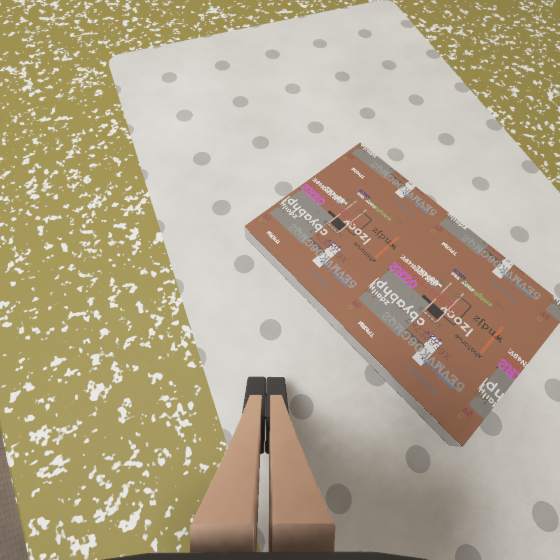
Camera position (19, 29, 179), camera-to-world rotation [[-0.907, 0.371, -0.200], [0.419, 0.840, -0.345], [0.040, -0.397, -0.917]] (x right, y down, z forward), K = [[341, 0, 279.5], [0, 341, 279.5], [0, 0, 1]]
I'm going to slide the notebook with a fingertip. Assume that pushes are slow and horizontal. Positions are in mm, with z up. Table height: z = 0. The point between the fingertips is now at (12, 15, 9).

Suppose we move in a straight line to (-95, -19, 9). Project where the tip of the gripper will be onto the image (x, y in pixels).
(413, 254)

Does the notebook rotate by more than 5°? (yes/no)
no
